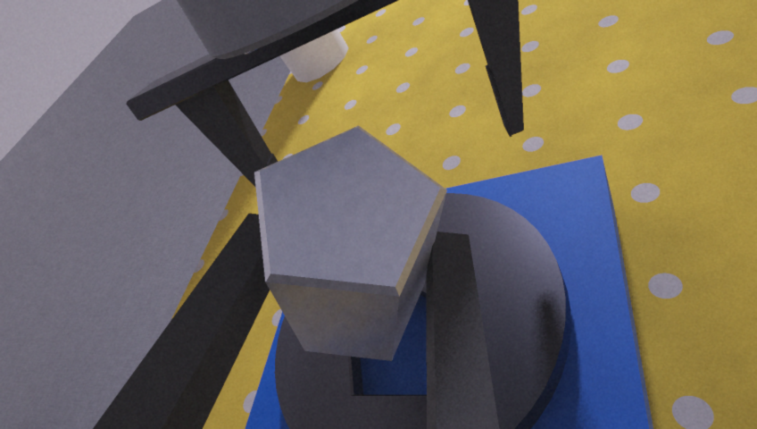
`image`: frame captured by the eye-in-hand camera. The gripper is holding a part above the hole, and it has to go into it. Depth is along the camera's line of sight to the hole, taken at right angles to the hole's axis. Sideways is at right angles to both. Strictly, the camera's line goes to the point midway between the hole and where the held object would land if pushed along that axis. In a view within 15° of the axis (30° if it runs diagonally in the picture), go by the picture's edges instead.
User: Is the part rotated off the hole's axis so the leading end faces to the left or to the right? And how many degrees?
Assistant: 11° left
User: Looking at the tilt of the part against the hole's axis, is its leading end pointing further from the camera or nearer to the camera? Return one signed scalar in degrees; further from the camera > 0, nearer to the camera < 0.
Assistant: 29
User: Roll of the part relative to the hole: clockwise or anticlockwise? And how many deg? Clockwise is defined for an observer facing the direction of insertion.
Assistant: 1° anticlockwise
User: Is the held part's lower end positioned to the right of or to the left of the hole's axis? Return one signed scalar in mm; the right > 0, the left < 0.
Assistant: -0.8
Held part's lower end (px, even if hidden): (356, 299)
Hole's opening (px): (397, 338)
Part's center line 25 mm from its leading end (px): (351, 265)
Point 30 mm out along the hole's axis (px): (351, 290)
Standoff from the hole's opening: 26.9 mm
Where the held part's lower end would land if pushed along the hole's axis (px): (397, 341)
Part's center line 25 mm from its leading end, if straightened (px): (307, 249)
